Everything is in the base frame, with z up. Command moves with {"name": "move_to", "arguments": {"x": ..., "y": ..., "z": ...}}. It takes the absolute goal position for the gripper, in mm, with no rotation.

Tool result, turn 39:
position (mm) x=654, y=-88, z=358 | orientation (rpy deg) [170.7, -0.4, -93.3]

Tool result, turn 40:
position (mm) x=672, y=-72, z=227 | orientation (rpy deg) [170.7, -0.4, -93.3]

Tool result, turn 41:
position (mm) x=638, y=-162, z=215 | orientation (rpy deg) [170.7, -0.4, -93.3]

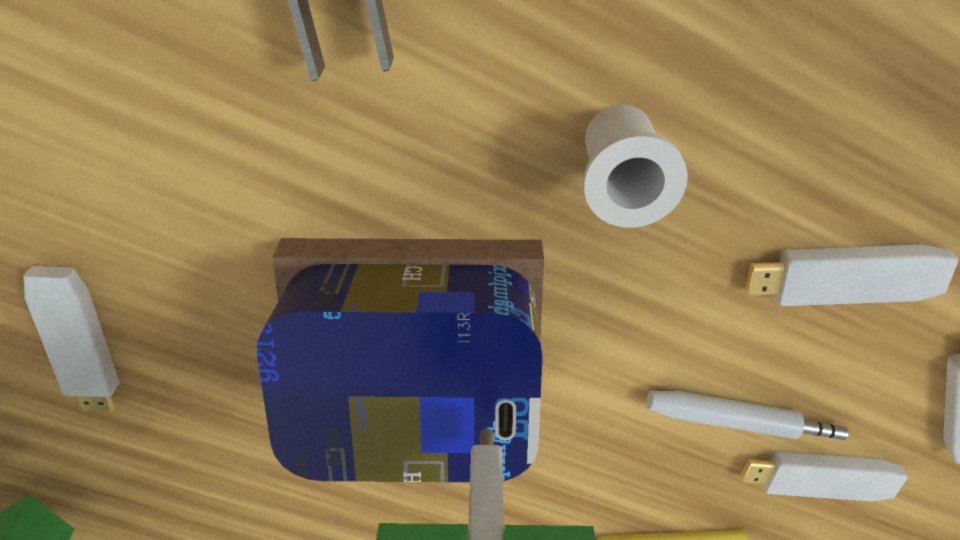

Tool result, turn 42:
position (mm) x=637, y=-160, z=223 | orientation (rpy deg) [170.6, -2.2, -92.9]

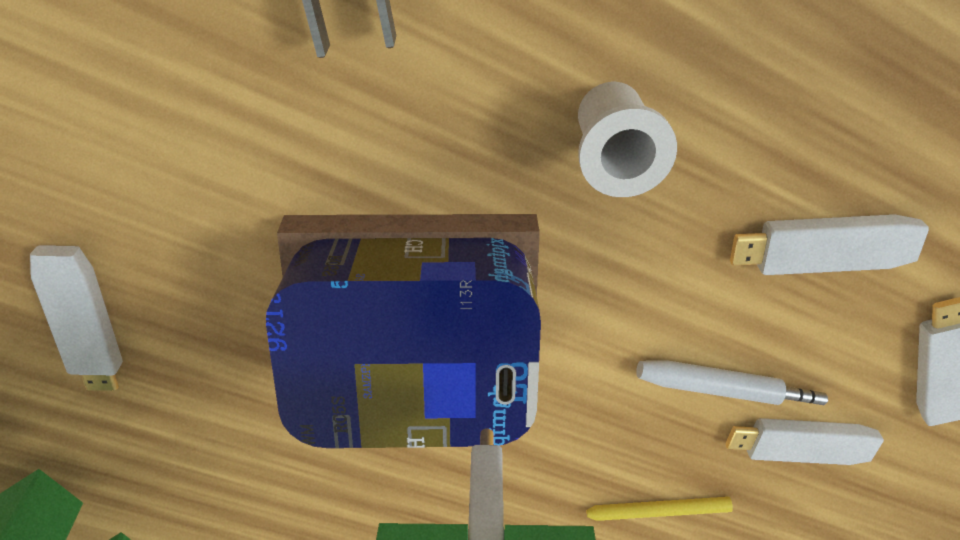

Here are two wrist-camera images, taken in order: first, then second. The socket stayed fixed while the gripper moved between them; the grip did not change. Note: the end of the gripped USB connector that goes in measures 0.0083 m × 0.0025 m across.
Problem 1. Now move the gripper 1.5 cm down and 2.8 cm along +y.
{"name": "move_to", "arguments": {"x": 637, "y": -132, "z": 208}}

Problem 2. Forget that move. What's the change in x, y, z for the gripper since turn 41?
x=-1, y=2, z=8

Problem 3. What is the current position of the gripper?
x=637, y=-160, z=223
